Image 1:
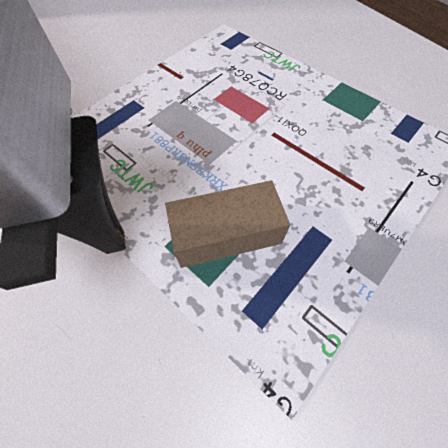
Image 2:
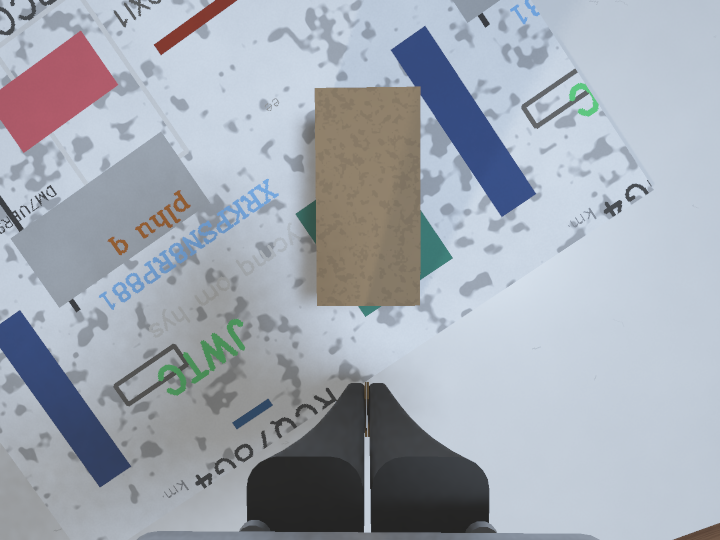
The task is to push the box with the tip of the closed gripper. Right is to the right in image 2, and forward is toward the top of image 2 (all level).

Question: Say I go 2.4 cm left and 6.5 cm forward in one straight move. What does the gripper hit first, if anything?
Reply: The box
